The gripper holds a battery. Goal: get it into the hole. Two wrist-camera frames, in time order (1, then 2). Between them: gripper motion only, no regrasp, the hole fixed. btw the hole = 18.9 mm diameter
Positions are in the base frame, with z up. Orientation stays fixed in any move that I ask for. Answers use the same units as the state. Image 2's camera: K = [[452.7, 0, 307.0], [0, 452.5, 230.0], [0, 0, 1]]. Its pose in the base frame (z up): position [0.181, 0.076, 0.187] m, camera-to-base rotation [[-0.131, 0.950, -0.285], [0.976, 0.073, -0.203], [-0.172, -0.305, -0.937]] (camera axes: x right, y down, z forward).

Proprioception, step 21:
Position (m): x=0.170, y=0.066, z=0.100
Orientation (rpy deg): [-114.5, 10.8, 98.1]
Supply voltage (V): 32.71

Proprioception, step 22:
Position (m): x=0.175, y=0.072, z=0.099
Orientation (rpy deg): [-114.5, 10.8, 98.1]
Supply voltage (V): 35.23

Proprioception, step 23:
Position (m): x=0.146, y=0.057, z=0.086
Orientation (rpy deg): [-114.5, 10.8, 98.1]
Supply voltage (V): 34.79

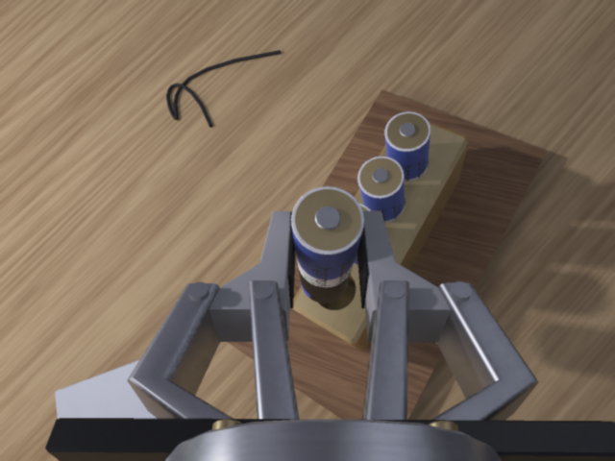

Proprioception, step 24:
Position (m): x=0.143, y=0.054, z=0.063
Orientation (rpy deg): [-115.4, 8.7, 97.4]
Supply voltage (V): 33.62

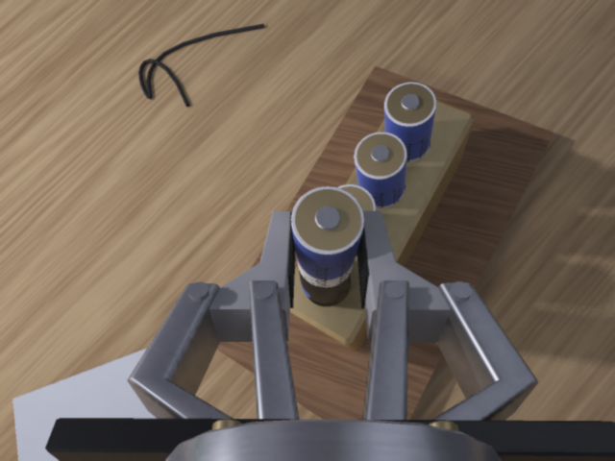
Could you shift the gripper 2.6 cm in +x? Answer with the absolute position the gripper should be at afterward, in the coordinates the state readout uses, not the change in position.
x=0.169, y=0.054, z=0.063
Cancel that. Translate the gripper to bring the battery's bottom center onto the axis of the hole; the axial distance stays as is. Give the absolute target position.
x=0.143, y=0.055, z=0.063
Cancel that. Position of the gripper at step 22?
x=0.175, y=0.072, z=0.099
